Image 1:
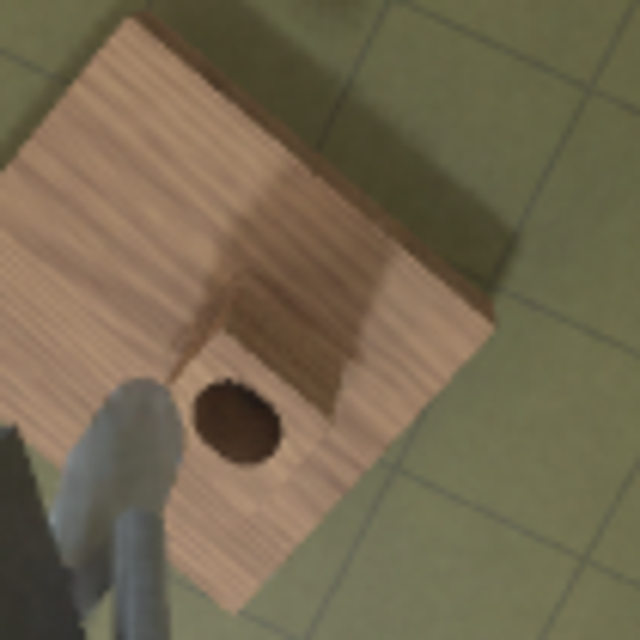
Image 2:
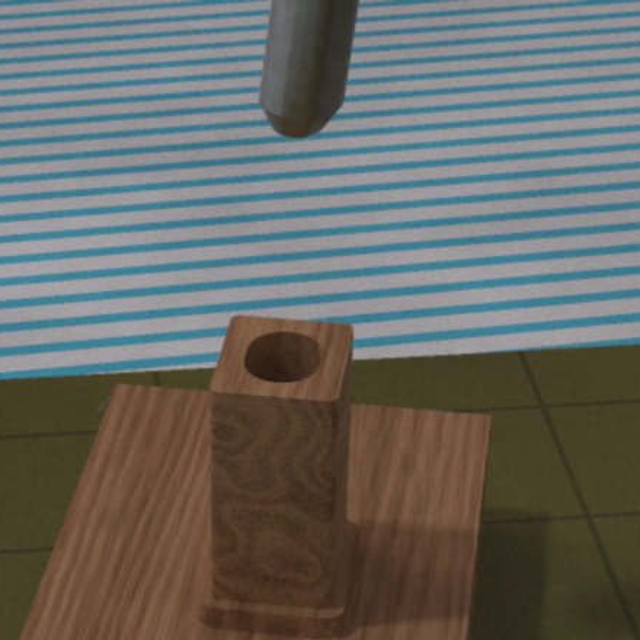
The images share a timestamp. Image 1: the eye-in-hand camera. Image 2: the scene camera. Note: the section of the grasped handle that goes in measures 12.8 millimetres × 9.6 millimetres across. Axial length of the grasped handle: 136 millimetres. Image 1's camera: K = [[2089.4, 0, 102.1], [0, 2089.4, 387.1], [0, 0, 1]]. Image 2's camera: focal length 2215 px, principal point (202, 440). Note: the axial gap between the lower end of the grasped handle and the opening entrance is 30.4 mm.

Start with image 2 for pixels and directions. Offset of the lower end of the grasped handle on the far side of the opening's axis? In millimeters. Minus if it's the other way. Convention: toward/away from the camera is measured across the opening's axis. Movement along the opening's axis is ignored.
11
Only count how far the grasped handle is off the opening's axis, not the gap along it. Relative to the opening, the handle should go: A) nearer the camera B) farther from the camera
A
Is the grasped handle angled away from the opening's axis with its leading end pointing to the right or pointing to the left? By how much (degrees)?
Left, 6°
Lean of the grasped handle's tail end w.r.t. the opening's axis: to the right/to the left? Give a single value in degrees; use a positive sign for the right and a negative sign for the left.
6
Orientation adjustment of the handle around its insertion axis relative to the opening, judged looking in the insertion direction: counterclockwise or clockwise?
counterclockwise
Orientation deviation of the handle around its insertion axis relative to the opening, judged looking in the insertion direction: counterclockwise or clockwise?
clockwise
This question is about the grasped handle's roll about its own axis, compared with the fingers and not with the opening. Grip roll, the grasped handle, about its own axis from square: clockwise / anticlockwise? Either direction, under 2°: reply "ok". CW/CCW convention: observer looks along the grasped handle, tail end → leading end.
Anticlockwise
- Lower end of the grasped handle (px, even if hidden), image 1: (147, 423)
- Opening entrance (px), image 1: (236, 423)
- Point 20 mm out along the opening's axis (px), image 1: (221, 458)
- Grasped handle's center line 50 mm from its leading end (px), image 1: (111, 494)
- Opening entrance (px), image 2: (283, 356)
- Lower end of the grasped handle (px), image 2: (297, 126)
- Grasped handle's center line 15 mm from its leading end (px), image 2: (312, 25)
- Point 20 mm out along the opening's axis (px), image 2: (285, 231)
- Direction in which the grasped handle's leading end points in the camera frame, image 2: [-0.11, 0.82, 0.56]
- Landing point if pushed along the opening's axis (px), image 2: (293, 317)
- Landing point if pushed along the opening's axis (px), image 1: (177, 372)
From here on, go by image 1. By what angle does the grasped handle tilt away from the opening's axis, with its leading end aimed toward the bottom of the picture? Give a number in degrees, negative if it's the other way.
5
